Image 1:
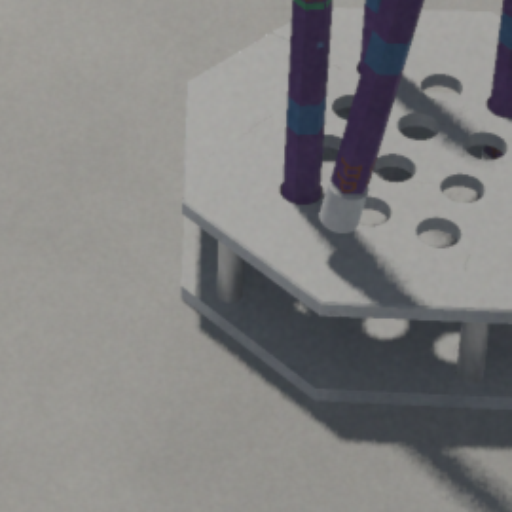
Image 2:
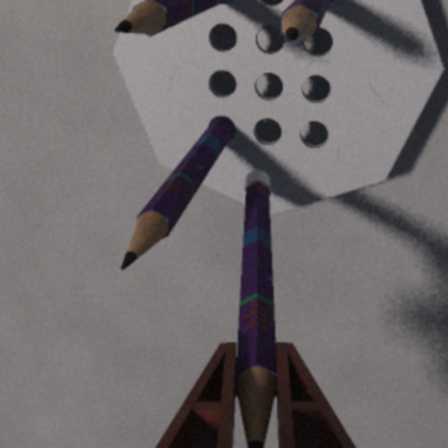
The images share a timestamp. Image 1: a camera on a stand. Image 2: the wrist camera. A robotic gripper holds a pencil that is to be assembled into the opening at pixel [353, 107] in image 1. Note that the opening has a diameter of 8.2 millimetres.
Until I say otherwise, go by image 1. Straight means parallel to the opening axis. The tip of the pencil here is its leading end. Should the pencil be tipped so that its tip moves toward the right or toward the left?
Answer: Its tip should move toward the right.
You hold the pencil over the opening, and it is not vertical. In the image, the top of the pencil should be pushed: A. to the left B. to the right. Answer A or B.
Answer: A
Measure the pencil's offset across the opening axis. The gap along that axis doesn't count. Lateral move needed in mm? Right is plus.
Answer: 1.2 mm
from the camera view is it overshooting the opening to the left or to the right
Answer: to the left
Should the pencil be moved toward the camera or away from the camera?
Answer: away from the camera
